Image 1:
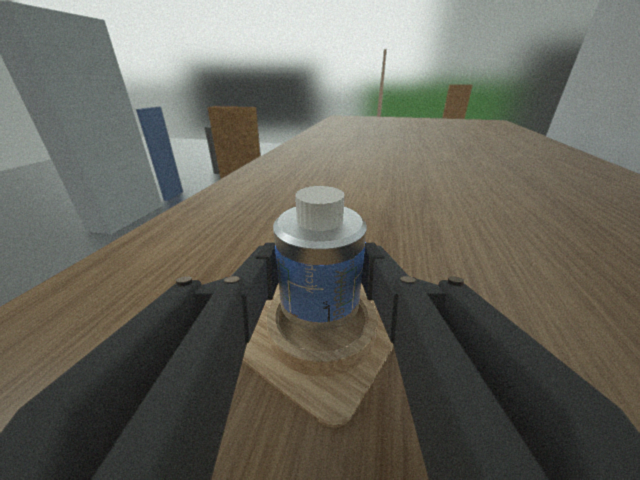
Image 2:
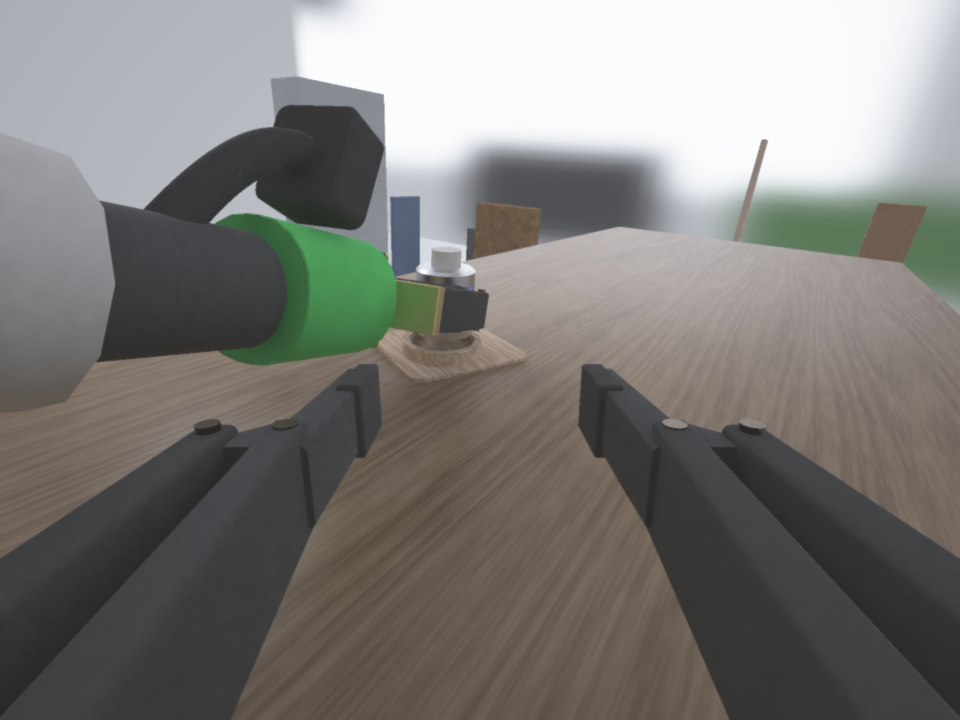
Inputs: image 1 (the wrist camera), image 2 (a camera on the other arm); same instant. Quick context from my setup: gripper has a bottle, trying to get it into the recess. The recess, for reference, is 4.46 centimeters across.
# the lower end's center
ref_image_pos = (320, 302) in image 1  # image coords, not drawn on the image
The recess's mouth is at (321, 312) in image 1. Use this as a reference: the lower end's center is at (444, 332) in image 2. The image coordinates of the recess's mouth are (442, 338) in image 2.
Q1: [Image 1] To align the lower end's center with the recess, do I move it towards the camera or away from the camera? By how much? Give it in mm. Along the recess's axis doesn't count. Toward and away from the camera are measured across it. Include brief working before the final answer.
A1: Image 1: lower end at (320, 302), recess at (321, 312)
Image 2: lower end at (444, 332), recess at (442, 338)
Let g be the gap along the axis, d the offset away from image 1's camera, and s the offset to the right in image 1
s ≈ -1.0 mm
In image 1 it looks 5.3 mm out along the axis: 0.7 g + 0.71 d = 5.3
In image 2 it looks 4.0 mm out along the axis: 0.93 g + 0.33 d - 0.15 s = 4.0
Solving: g = 2.3 mm, d = 5.2 mm
=> 5.2 mm towards
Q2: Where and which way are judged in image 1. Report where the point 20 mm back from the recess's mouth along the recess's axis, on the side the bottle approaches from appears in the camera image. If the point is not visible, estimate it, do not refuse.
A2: (322, 282)
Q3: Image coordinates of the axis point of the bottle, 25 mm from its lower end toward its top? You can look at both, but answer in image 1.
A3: (320, 263)
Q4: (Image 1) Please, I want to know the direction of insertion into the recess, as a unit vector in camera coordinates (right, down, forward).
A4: [0.00, 0.86, 0.51]
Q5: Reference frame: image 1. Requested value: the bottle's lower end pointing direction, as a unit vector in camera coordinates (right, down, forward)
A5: [0.00, 0.86, 0.51]
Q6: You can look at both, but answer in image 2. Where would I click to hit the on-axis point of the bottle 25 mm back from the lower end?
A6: (445, 299)
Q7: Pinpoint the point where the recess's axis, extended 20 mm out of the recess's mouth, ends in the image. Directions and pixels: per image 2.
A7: (442, 311)
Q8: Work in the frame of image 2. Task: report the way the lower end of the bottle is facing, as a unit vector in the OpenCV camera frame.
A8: [-0.06, 0.91, 0.40]
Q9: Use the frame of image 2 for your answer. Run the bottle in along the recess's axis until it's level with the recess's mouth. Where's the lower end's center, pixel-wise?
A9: (444, 335)
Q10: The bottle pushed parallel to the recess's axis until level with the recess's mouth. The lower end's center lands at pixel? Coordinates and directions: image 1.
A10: (320, 305)
